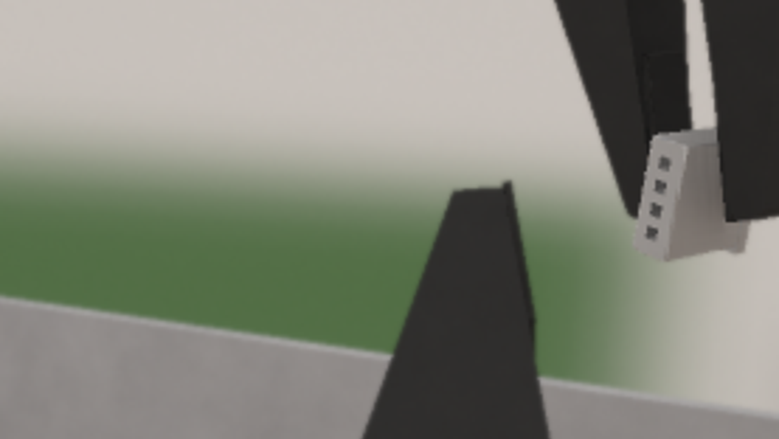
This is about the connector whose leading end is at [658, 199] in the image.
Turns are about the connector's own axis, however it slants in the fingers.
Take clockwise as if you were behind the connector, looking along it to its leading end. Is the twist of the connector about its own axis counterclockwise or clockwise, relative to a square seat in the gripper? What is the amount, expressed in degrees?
20 degrees counterclockwise
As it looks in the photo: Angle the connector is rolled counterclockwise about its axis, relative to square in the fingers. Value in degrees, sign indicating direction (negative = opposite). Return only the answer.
-20
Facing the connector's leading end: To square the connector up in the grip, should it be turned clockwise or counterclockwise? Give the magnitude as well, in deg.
20 degrees counterclockwise
